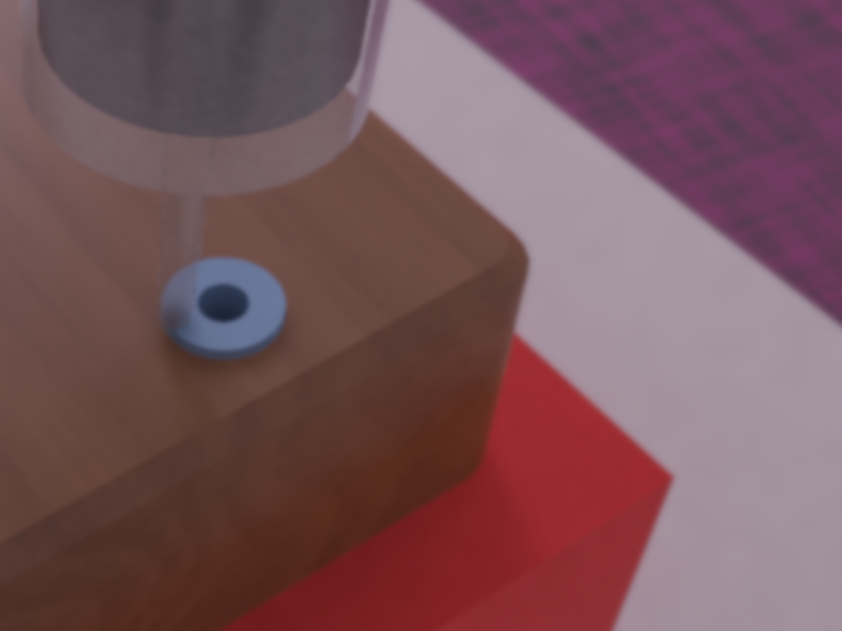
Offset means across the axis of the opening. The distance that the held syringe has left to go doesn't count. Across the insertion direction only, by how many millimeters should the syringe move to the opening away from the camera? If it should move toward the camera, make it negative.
+1.6 mm

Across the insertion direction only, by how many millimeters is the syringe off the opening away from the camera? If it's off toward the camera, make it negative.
-1.6 mm

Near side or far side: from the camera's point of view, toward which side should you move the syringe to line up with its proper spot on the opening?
Far side

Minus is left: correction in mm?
3.9 mm

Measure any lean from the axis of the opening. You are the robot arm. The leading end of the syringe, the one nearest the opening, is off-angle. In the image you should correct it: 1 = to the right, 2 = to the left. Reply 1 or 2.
1

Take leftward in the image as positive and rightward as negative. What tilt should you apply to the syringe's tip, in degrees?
-4°
